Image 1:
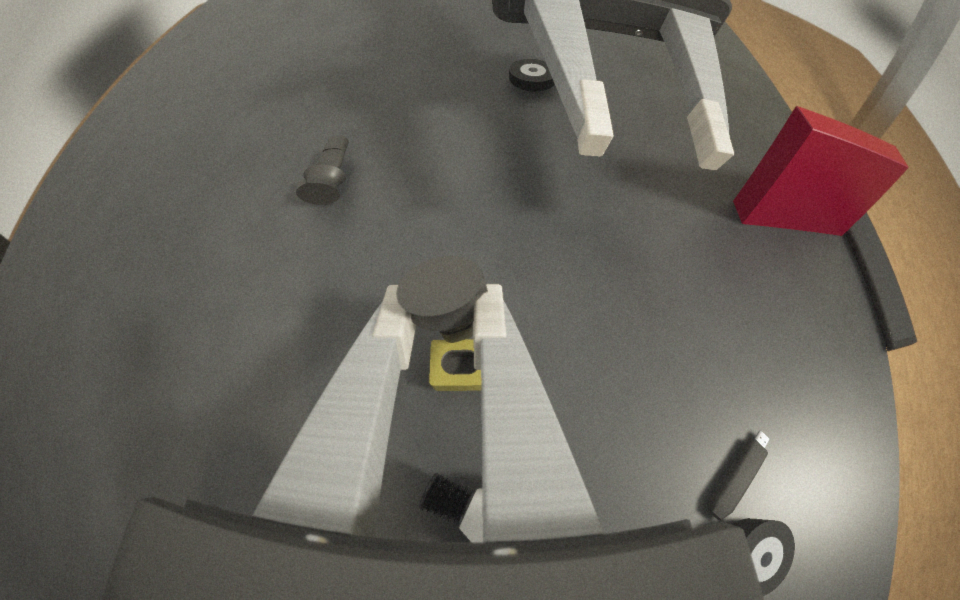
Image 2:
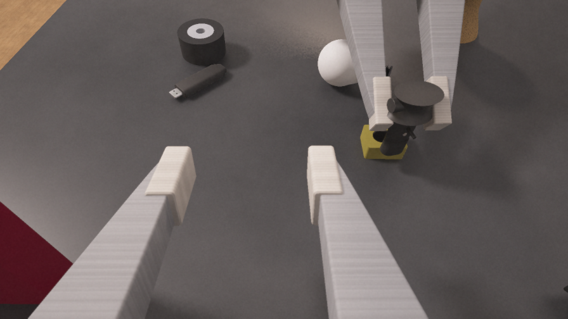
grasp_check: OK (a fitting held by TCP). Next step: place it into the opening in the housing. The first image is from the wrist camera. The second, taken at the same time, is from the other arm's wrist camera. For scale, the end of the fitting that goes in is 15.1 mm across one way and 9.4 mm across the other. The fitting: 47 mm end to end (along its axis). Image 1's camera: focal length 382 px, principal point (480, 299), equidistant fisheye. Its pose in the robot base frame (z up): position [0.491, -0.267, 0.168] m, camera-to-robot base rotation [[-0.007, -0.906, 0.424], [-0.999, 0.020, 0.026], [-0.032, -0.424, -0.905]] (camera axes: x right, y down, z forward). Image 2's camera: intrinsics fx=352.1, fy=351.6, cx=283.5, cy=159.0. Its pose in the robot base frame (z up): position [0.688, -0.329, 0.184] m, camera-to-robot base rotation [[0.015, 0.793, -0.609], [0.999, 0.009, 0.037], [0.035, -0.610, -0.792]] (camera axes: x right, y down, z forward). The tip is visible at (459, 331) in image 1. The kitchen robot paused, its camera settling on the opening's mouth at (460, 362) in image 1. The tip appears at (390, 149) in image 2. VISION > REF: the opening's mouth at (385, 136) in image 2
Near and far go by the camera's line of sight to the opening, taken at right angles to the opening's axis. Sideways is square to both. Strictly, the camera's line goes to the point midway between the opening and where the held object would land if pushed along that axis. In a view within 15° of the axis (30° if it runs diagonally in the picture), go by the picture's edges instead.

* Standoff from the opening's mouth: 1.9 mm
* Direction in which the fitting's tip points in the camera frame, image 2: [-0.09, 0.63, 0.77]
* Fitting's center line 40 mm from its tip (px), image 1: (442, 293)
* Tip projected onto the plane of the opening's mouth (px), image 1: (459, 332)
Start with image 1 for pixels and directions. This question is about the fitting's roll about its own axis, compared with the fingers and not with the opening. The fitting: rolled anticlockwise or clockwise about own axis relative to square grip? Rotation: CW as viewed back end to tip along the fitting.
Anticlockwise
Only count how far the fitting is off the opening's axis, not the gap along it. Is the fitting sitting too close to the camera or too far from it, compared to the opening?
Too far
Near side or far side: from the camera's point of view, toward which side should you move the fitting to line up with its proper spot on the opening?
Near side
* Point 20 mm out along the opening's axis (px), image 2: (393, 114)
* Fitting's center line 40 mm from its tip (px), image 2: (414, 102)
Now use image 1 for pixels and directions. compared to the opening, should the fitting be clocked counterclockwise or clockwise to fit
clockwise
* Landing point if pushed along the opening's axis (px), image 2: (389, 151)
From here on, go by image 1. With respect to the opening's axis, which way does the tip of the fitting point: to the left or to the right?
Right
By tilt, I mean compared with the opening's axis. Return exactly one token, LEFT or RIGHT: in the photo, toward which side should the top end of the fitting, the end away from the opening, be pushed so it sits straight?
RIGHT
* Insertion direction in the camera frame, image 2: [-0.03, 0.61, 0.79]
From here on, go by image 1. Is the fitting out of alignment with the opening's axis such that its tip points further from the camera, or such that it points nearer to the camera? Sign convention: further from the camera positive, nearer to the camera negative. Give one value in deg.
1
